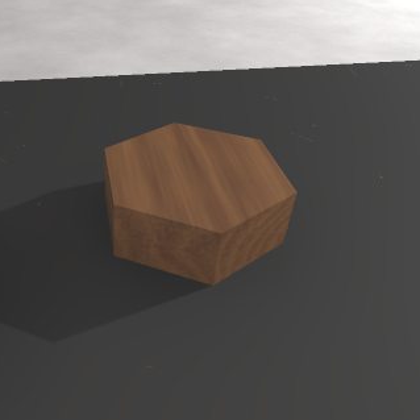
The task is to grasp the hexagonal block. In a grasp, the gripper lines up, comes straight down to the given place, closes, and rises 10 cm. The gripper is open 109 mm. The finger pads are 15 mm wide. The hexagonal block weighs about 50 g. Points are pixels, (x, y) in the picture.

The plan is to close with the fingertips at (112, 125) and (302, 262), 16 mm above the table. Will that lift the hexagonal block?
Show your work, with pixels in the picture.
Way in: clear.
The fingers overlap it by 8 mm from their tips.
Width at the pads: 63 mm
Once gripped, the pads press on it head-on.
Weight: about 50 g
Center of mass: (191, 194), 1 mm horizontally from the middle of where it's gripped
The pads can hold that.
Answer: Yes
